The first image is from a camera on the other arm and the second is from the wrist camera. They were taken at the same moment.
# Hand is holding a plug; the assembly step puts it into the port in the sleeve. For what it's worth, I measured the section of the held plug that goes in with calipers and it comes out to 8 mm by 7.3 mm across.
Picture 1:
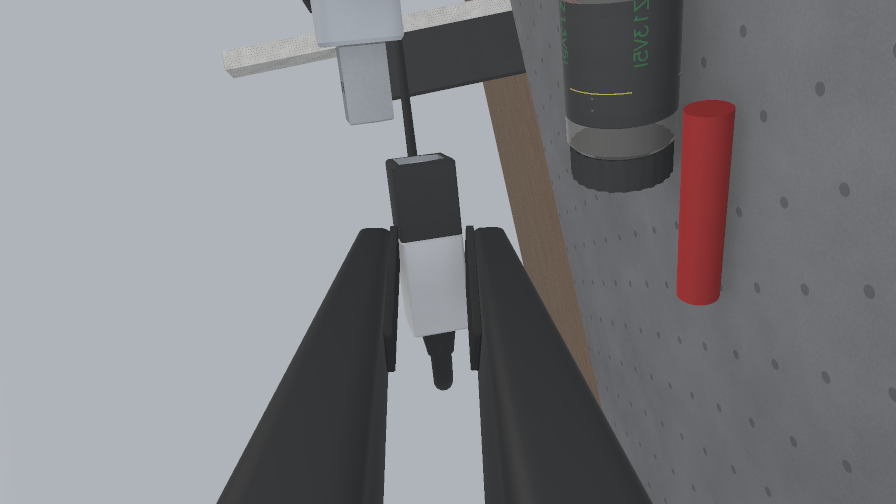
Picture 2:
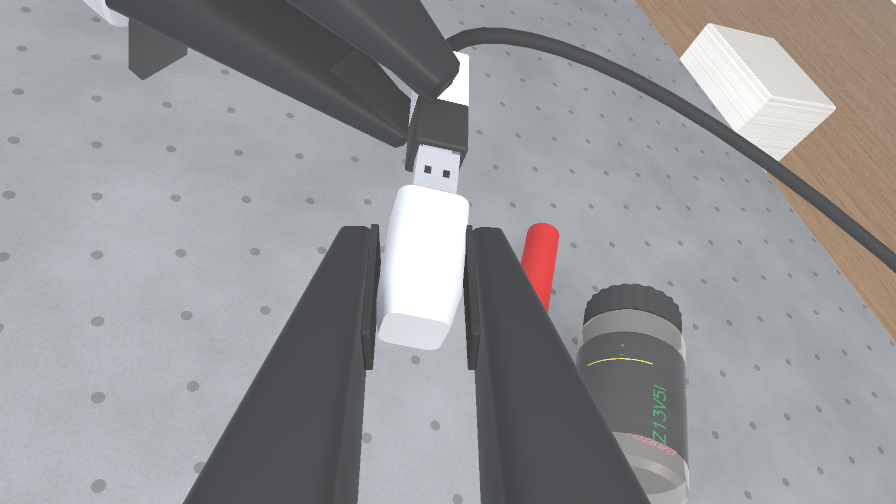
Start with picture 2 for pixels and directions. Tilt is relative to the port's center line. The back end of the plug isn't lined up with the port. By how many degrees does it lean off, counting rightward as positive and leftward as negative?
-3.3°
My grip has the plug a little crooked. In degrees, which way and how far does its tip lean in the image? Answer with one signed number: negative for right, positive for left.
-3.3°
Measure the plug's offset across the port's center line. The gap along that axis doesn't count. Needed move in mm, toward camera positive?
-8 mm
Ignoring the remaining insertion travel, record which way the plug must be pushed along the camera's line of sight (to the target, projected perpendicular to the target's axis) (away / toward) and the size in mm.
Away, 8 mm
